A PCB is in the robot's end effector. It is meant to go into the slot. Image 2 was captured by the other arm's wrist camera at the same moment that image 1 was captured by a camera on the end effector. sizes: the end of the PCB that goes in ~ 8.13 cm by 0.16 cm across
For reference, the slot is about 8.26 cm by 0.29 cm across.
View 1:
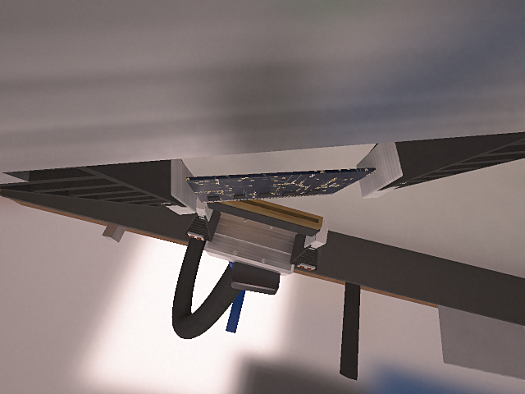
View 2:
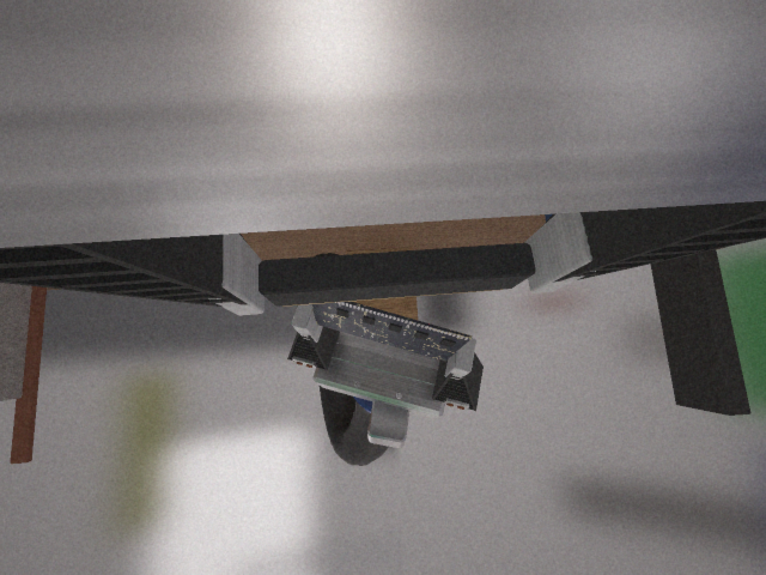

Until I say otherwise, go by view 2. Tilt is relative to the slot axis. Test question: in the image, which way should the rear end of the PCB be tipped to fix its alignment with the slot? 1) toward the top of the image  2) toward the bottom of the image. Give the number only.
1
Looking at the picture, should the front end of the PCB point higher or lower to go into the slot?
lower
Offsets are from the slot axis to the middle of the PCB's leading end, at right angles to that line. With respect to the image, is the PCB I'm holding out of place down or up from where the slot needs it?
down
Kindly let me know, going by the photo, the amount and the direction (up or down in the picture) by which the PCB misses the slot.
Down, 4.8 mm
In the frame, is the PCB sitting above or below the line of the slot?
Below
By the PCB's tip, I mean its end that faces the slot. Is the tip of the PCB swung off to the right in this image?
Yes.
